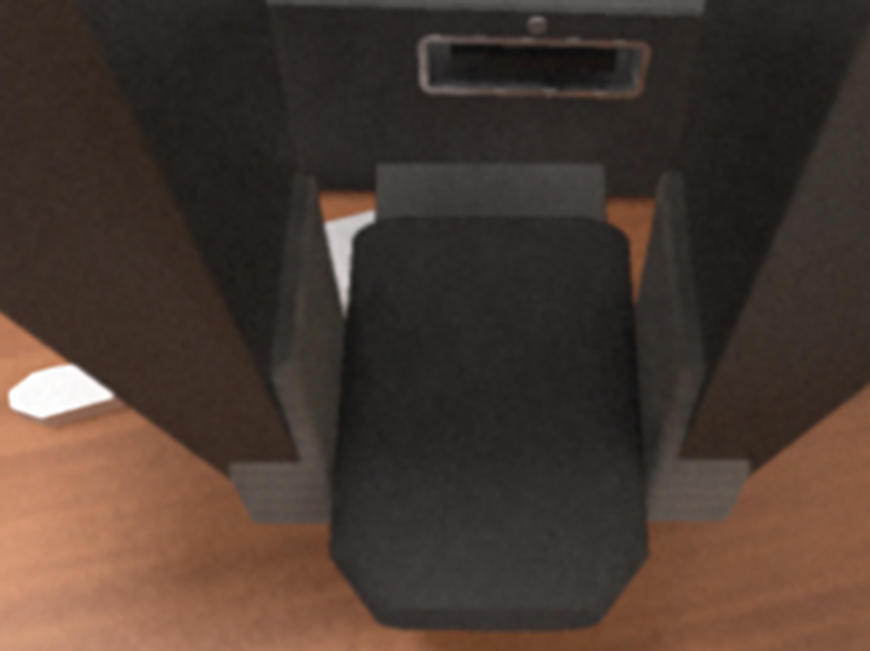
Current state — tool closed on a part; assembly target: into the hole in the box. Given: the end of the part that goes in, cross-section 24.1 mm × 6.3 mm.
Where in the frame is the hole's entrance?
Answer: (533, 67)
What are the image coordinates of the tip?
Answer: (491, 181)
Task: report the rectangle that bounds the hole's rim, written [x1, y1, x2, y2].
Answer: [425, 41, 644, 92]
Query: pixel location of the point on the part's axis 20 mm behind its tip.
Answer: (490, 340)
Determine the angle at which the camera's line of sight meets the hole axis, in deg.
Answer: 44
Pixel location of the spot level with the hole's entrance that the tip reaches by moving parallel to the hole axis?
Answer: (491, 66)
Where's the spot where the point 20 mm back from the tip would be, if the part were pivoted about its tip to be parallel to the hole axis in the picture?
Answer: (491, 338)
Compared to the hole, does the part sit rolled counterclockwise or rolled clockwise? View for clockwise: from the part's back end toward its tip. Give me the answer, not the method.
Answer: counterclockwise
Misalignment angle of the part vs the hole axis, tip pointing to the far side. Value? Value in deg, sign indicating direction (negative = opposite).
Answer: -1
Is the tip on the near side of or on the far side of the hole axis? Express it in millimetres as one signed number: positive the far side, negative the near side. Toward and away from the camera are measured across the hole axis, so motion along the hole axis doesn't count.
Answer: 0
